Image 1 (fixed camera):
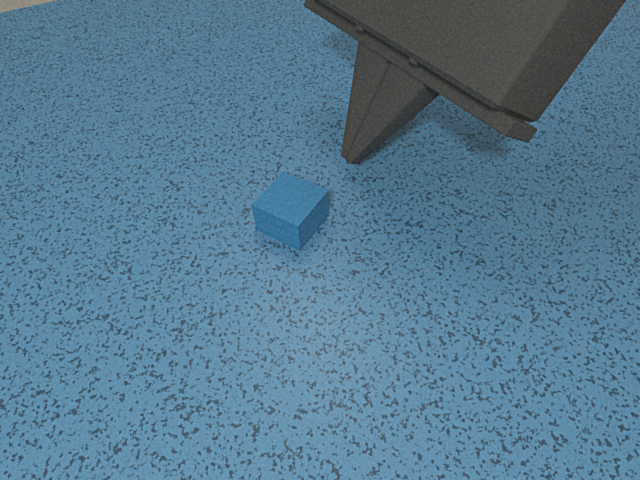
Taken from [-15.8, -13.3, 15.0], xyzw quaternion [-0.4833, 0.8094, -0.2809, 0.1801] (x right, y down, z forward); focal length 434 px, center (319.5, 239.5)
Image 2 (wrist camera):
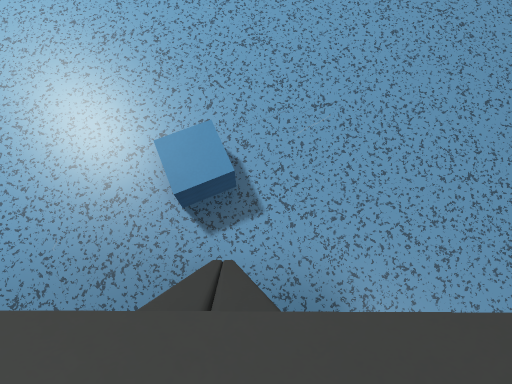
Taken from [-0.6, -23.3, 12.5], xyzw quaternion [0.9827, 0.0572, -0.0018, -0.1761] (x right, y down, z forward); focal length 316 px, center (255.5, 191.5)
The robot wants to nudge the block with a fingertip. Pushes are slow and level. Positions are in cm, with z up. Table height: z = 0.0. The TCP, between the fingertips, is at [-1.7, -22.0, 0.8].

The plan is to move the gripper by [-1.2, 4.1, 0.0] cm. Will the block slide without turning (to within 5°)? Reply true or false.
false
